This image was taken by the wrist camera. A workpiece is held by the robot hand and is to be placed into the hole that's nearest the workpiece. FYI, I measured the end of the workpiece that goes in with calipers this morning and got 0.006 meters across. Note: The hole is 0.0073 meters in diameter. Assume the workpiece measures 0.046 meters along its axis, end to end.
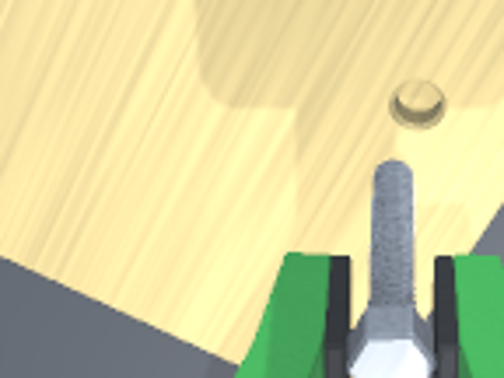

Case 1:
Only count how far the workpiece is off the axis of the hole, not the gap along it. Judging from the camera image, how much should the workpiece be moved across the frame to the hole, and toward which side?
2.2 mm toward the right

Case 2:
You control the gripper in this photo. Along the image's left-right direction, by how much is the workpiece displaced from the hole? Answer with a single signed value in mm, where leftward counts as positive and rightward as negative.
+2.2 mm

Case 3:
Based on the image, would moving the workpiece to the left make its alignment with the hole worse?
Yes

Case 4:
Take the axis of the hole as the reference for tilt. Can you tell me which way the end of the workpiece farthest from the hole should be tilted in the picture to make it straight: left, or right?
Left

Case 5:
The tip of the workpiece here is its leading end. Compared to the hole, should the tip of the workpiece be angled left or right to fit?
Right.

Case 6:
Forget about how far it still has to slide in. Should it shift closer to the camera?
Yes
